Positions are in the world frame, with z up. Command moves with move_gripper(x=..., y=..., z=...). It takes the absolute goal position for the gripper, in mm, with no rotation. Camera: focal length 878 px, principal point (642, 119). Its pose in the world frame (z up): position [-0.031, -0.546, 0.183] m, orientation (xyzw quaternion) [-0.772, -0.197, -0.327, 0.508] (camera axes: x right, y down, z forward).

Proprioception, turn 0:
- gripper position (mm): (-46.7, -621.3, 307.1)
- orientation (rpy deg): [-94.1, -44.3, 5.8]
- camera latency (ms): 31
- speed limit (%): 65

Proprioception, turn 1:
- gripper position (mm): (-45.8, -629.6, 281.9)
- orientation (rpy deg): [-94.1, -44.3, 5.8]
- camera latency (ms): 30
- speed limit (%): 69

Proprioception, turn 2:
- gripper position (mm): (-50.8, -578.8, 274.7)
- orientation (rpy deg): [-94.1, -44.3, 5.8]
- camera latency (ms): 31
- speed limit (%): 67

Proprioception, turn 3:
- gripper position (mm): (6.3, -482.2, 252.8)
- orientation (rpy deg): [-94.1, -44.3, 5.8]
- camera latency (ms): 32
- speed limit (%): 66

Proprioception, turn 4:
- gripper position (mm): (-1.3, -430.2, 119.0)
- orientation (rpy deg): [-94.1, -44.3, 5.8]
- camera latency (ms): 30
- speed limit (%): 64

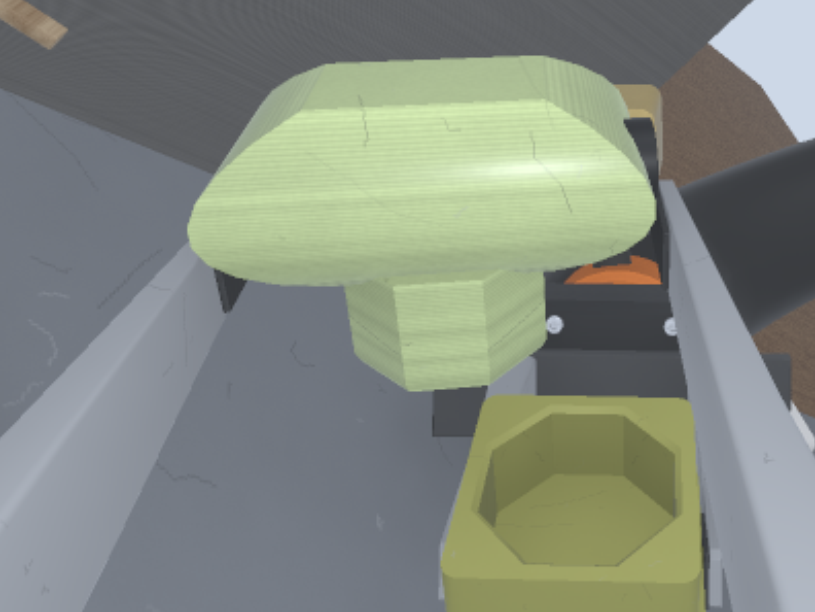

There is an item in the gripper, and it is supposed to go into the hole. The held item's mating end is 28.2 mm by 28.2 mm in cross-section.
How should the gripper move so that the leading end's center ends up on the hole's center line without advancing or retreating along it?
move_gripper(x=12.4, y=-436.8, z=132.4)

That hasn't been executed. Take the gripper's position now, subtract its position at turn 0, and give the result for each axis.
(45.4, 191.1, -188.1)

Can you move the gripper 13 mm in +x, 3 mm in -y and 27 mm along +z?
move_gripper(x=11.7, y=-433.2, z=146.0)
